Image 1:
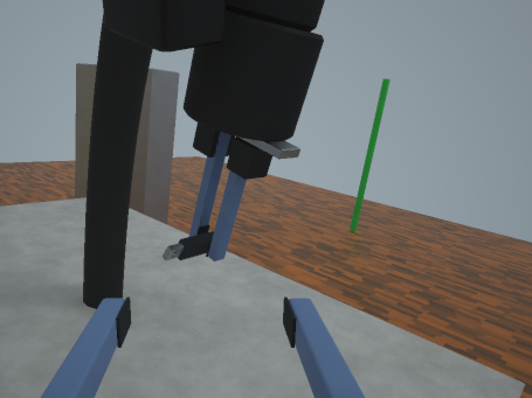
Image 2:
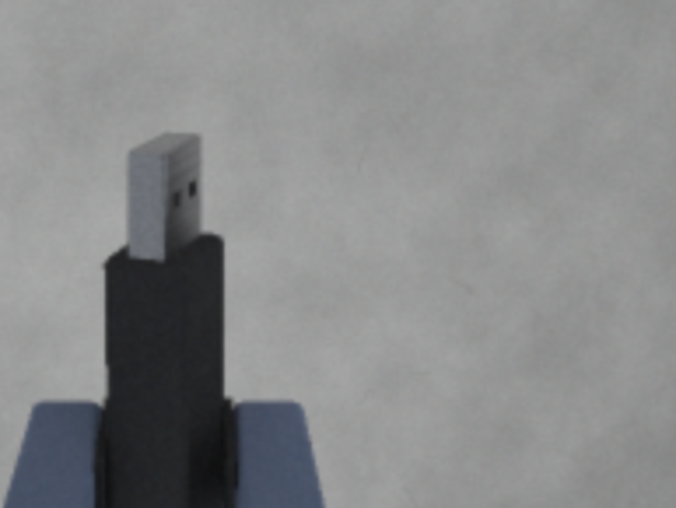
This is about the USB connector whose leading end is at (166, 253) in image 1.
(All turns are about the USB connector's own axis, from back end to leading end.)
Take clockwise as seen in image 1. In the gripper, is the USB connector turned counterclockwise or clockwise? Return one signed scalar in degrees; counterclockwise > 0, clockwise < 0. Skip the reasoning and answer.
-20
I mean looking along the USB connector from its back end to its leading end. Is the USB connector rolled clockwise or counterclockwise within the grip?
counterclockwise
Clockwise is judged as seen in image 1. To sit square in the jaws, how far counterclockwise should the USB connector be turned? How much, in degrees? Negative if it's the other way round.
20
